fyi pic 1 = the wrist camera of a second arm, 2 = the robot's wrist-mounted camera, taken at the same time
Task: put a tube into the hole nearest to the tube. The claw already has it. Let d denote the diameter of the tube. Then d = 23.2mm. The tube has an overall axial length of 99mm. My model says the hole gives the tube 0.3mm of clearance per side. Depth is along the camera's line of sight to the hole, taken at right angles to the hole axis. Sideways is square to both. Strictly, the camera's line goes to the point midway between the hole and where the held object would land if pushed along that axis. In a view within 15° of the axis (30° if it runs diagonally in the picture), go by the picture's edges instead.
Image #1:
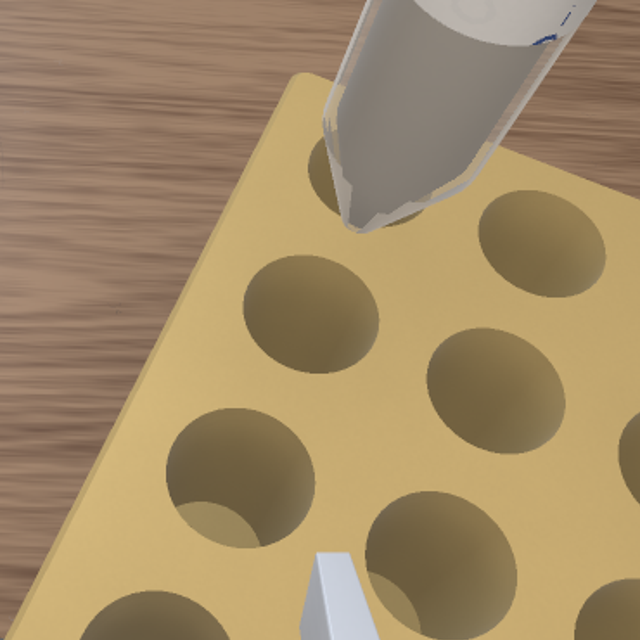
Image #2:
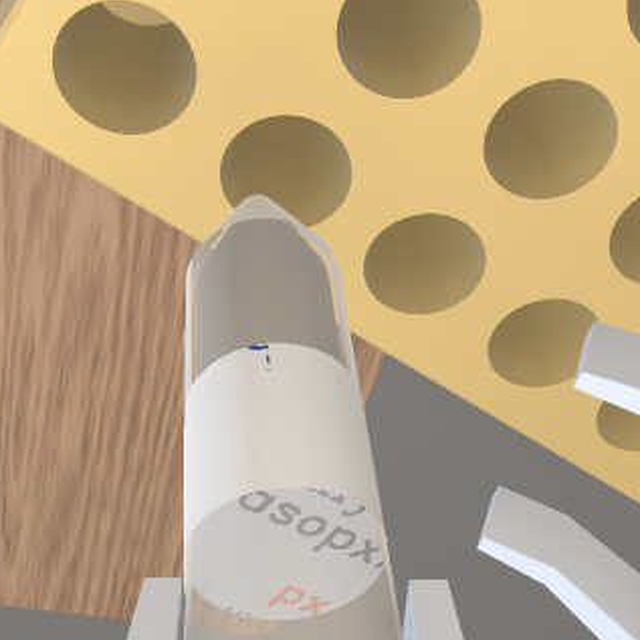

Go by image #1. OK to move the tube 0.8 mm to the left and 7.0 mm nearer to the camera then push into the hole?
Not yet. Tilt the tube's rear end 2 degrees to the left, pivoting on its tip. Then make that move, and slide it straight in.
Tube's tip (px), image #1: [359, 218]
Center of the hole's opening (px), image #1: [311, 312]
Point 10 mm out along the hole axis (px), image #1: [325, 280]
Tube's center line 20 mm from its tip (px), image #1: [402, 136]
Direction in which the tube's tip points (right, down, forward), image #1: [-0.10, 0.39, 0.91]
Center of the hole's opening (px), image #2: [286, 175]
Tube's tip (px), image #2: [257, 209]
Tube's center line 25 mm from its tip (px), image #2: [264, 300]
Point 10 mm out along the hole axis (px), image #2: [287, 205]
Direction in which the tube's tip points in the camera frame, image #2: [-0.08, -0.68, 0.73]
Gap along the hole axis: 19.0 mm
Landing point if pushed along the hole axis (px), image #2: [257, 151]
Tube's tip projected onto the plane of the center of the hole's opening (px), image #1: [329, 283]
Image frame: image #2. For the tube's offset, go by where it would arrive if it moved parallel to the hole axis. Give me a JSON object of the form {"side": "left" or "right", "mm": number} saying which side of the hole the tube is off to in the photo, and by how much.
{"side": "left", "mm": 5.0}
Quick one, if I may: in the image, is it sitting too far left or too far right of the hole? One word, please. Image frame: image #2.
left
